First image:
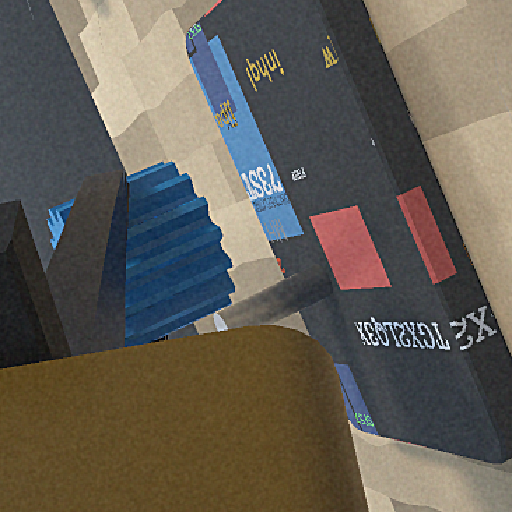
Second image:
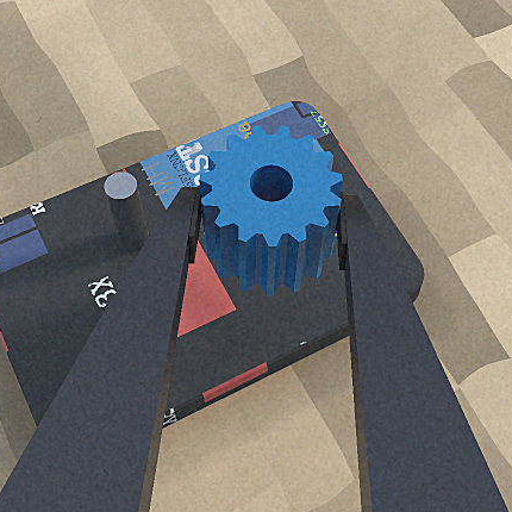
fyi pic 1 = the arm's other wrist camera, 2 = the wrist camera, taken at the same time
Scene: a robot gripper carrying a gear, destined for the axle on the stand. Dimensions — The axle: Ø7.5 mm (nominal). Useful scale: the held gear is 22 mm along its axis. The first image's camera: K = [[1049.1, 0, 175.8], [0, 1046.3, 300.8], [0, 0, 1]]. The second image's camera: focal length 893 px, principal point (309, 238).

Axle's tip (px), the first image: (222, 329)
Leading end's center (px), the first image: (194, 234)
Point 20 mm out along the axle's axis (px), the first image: (138, 370)
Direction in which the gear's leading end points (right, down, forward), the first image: [0.87, -0.41, 0.27]
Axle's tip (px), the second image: (120, 185)
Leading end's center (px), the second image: (269, 237)
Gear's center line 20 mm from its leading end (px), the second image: (271, 188)
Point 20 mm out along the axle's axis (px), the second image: (107, 133)
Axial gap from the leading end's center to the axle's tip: 7 mm
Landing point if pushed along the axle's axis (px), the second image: (269, 253)
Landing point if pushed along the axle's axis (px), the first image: (227, 219)

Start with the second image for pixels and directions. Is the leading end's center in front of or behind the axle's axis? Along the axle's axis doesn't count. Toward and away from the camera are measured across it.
In front

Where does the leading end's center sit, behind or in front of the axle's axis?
In front
